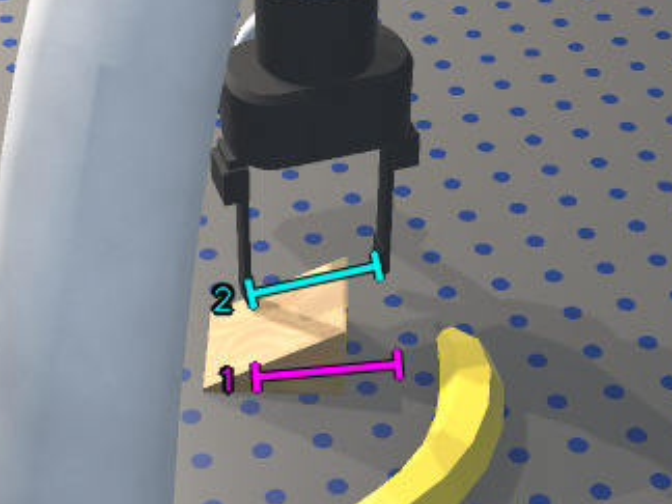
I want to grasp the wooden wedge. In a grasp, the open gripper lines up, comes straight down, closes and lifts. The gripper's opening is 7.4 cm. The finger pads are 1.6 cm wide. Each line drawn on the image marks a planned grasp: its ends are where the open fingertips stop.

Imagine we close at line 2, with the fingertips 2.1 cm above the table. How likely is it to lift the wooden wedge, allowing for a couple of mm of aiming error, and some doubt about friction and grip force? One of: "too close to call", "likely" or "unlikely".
unlikely
